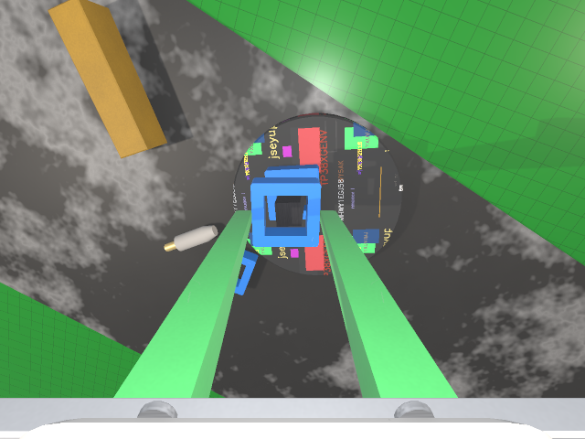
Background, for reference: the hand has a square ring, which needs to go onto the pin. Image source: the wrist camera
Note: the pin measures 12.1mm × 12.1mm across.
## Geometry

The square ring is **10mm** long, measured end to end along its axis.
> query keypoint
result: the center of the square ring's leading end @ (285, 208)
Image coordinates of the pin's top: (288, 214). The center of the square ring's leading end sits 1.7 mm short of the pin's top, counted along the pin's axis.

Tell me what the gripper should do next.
Swing the square ring's rear end 5.3° to the left, pivoting on its leading end. Roll it 4.2° anticlockwise, as seen from its rear end. Move the square ring 3 mm away from the viewer. Then slide it straight on.

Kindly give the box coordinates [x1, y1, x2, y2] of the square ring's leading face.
[252, 177, 318, 237]

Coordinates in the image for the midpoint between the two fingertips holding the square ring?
(285, 213)

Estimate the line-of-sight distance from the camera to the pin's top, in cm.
15.2 cm

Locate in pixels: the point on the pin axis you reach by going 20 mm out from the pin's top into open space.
(283, 232)

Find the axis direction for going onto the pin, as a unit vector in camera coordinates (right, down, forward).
[0.10, -0.37, 0.92]

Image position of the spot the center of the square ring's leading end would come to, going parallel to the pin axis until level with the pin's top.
(286, 207)

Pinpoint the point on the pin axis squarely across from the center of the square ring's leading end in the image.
(287, 216)

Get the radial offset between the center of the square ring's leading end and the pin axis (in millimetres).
4 mm
